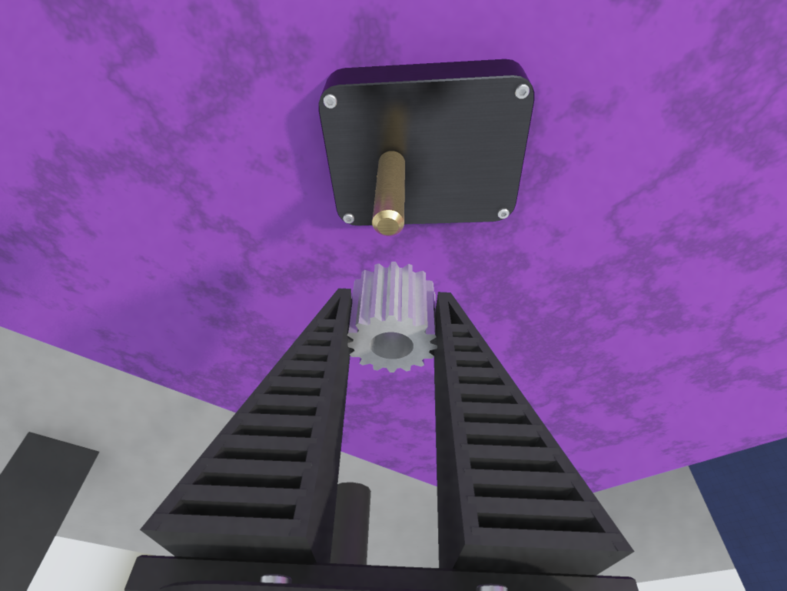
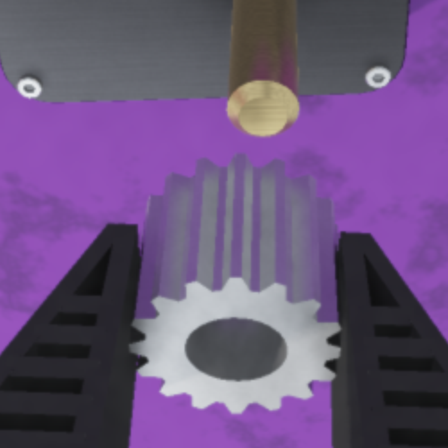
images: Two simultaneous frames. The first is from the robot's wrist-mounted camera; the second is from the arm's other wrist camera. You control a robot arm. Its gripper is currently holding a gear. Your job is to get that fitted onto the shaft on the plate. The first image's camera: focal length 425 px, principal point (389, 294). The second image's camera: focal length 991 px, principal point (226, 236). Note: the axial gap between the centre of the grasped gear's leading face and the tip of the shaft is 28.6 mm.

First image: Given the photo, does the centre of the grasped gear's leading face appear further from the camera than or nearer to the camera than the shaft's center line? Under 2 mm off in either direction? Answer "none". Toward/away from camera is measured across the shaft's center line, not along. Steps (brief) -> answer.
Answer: The first image: leading end at (393, 292), shaft at (387, 226)
The second image: leading end at (240, 226), shaft at (262, 117)
Let g be the gap along the axis, d the offset away from the first image's camera, and s the offset to the right in the first image
s ≈ 3.0 mm
In the first image it looks 20.3 mm out along the axis: 0.6 g + 0.8 d - 0.01 s = 20.3
In the second image it looks 14.5 mm out along the axis: 0.63 g - 0.78 d - 0.04 s = 14.5
Solving: g = 28.3 mm, d = 4.2 mm
=> Further
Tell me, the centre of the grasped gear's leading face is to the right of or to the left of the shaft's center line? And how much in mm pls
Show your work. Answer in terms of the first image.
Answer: Leading end at (393, 292), shaft at (387, 226)
Gap along the axis ≈ 28.6 mm
Pushed straight on, it lands at (395, 236)
Its miss has a component of 8.3 px to the right
Scale that way ≈ 2.8 px/mm
Offset = 8.3 / 2.8 = 3.0 mm
=> 3.0 mm right
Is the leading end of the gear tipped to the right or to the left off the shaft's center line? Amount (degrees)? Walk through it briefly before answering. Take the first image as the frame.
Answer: Leading end at (393, 292)
20 mm back along its center line: (391, 343)
If it were straight, that would be at (391, 343)
The difference has a component of 0.0 px to the right
At about 3.56 px/mm, that's 0.0 / 3.56 = 0.0 mm
Its tail end leans asin(0.0 / 20) = 0° that way
=> 0 deg
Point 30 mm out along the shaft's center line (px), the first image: (384, 286)
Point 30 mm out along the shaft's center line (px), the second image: (260, 256)
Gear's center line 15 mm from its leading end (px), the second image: (237, 312)
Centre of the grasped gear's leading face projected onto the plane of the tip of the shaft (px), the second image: (245, 95)
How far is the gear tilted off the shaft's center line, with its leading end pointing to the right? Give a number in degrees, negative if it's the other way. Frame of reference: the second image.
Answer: 0
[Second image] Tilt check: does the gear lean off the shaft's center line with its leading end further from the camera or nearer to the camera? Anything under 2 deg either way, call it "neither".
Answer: neither
